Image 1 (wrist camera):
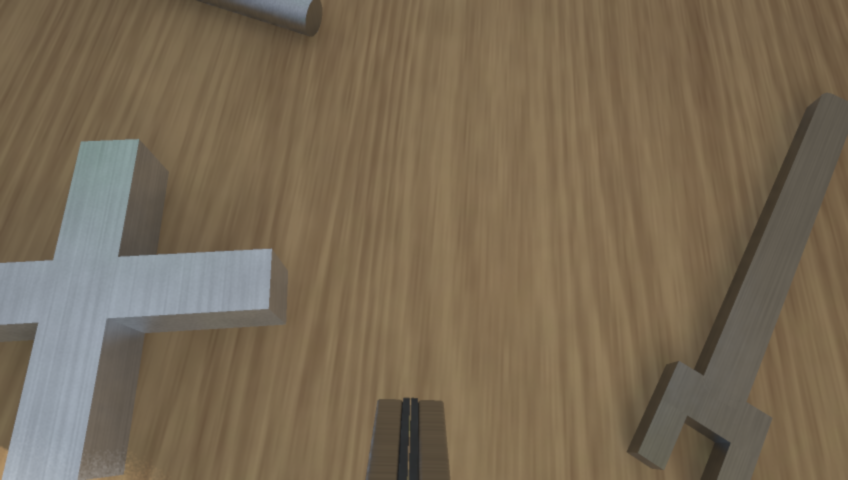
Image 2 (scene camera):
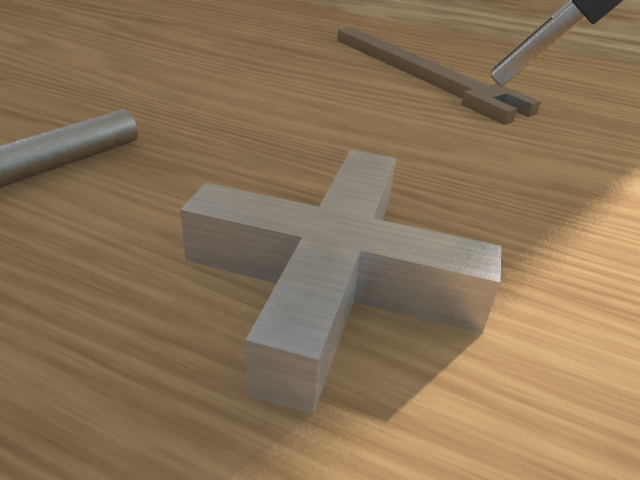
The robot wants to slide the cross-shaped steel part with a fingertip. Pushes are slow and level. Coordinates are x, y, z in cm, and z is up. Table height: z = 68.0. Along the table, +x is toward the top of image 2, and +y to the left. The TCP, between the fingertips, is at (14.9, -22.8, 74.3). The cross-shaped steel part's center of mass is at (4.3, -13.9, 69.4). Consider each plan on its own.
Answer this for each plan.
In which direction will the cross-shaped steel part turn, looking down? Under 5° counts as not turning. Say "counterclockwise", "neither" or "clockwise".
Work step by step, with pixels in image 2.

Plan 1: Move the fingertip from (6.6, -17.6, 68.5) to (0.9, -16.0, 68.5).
Center of mass: (335, 253)
Path: (407, 242) to (385, 324)
Looking along the push, its line passes 2.9 cm left of the center of mass.
Pushing on the left turns it clockwise.
Answer: clockwise

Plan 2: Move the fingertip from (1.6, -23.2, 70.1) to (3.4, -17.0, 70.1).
Center of mass: (335, 253)
Path: (564, 293) to (409, 258)
The line of the push goes through the center of mass.
That leaves almost no lever to turn it.
Answer: neither
